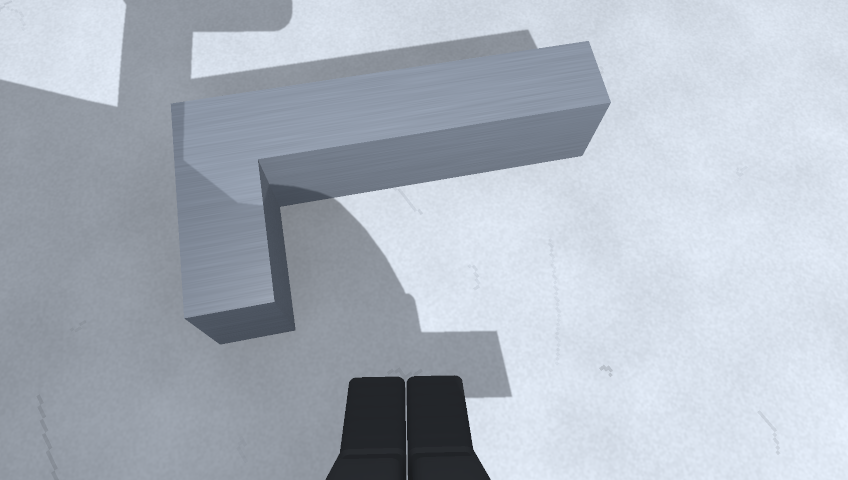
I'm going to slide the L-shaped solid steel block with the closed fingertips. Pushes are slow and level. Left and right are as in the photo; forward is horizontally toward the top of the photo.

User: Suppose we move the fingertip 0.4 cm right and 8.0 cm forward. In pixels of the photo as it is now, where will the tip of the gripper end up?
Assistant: (429, 32)

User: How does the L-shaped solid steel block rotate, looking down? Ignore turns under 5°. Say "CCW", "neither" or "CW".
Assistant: CCW

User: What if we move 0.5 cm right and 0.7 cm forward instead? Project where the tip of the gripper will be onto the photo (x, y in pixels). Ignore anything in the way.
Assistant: (434, 382)

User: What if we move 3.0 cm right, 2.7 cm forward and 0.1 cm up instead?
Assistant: (573, 272)

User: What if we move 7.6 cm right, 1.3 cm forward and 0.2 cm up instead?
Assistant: (846, 349)
